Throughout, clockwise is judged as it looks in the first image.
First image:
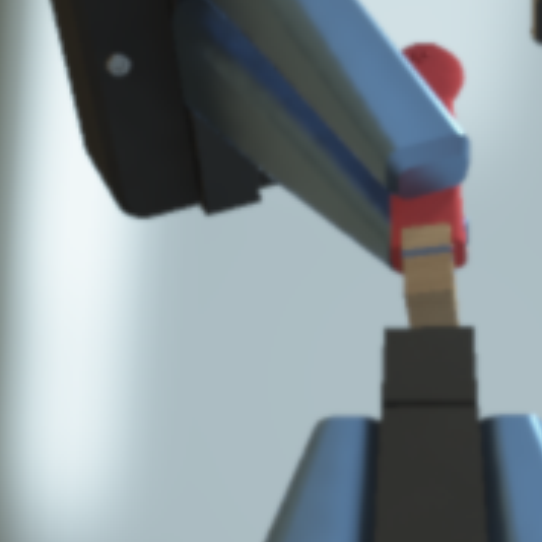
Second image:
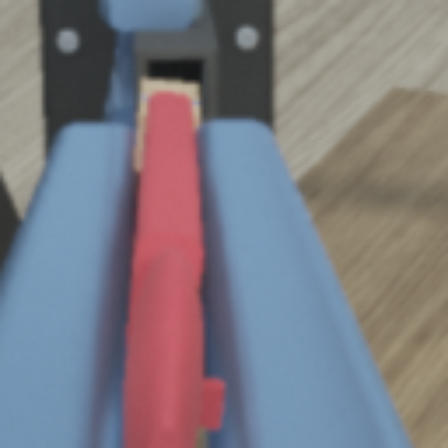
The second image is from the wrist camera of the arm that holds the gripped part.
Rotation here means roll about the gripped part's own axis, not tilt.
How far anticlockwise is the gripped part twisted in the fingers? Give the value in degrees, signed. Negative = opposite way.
7
